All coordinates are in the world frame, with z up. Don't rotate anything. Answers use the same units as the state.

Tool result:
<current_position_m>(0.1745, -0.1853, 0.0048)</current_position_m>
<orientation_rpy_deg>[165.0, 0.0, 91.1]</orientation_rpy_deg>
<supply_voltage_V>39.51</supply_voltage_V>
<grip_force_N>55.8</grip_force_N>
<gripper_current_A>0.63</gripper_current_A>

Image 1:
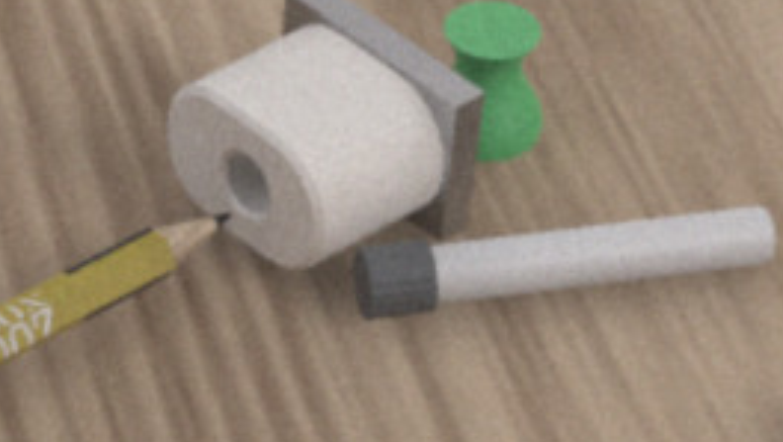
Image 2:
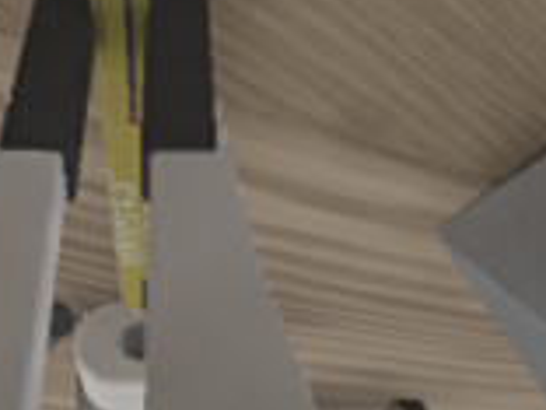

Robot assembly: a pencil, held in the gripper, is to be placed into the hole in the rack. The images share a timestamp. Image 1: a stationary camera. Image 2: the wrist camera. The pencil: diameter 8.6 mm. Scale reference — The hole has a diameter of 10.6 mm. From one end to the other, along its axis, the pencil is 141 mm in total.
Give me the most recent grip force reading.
55.8 N

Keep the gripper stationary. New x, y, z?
(0.1745, -0.1853, 0.0048)
